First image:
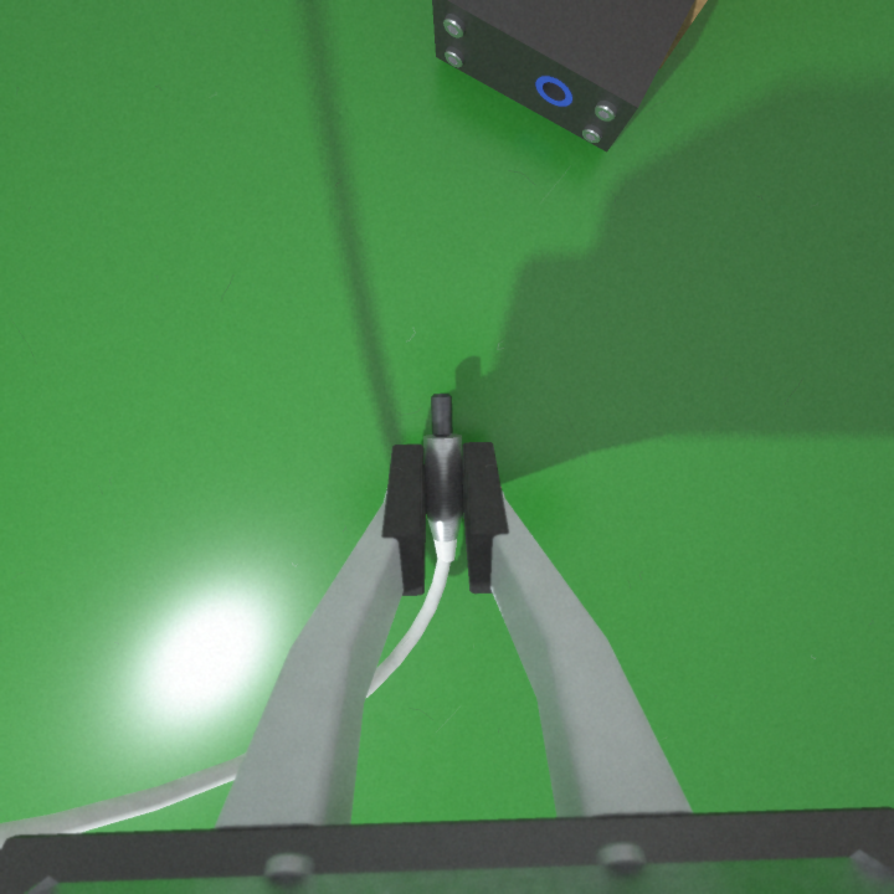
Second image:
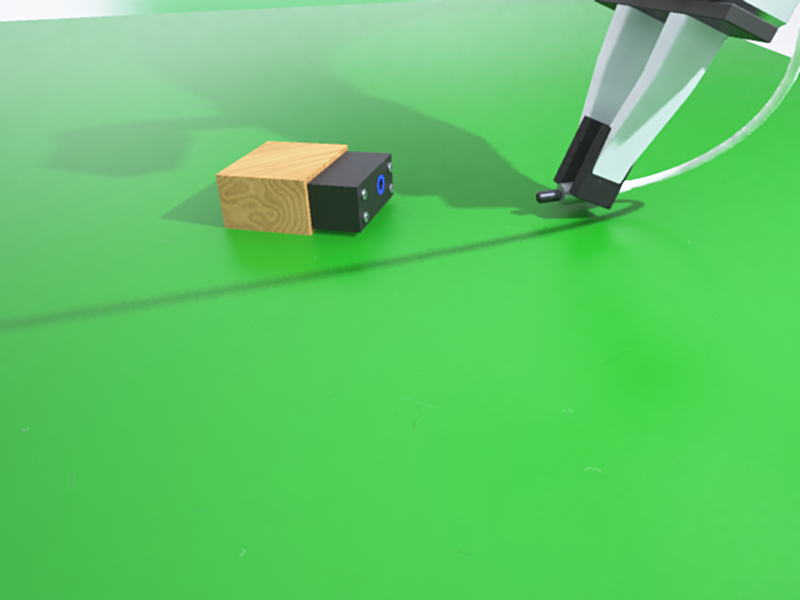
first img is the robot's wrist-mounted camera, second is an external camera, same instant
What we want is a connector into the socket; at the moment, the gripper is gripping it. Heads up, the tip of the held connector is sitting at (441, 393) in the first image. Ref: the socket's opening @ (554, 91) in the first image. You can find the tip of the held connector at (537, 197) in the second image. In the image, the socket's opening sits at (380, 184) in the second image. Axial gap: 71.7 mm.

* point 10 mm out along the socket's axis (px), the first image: (532, 135)
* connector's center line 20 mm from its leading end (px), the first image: (443, 470)
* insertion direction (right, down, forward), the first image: [0.46, -0.88, -0.15]
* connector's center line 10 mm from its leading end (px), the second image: (558, 194)
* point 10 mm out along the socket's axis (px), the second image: (401, 185)
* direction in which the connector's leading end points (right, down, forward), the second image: [-0.98, 0.14, -0.15]
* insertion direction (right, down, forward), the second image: [-0.95, -0.11, 0.28]
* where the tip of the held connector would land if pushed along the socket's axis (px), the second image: (386, 187)
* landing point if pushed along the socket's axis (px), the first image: (580, 119)

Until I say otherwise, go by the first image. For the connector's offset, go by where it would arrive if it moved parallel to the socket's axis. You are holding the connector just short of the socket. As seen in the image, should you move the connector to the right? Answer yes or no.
No

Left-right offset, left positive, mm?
-8 mm

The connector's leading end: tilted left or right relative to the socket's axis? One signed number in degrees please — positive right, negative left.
-29

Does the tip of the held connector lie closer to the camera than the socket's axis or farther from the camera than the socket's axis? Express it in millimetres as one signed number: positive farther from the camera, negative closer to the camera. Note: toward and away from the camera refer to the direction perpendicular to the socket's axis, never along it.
4

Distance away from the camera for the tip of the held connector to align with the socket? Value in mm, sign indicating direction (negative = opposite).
-4

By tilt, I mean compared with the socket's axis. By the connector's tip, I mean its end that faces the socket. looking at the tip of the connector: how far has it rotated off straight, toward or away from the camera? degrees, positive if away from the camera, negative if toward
+2°

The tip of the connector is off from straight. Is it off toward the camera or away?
away

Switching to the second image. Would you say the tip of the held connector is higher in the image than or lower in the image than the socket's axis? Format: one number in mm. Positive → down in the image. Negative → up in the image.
1
